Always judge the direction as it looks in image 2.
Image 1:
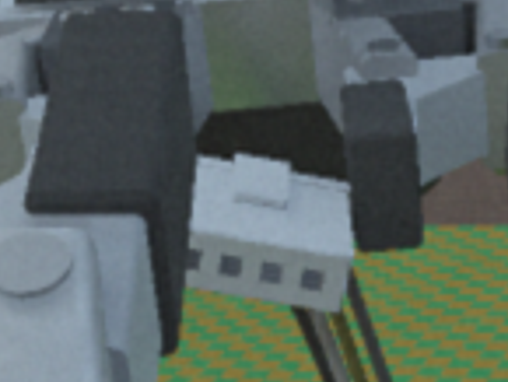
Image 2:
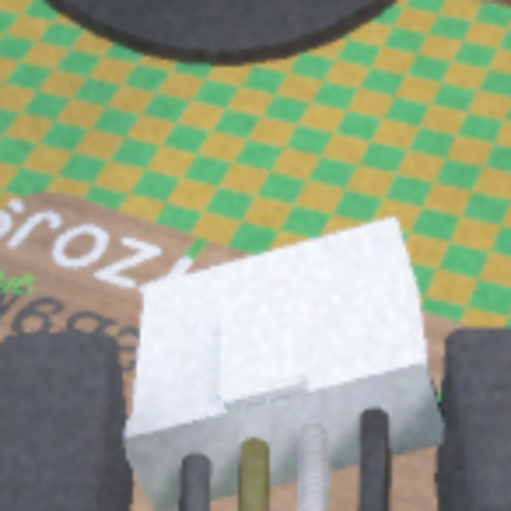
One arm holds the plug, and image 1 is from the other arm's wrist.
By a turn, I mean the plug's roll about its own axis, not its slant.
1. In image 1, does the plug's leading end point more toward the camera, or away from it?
Toward
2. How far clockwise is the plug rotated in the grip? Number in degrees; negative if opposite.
-17
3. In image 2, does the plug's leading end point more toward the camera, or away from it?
Away
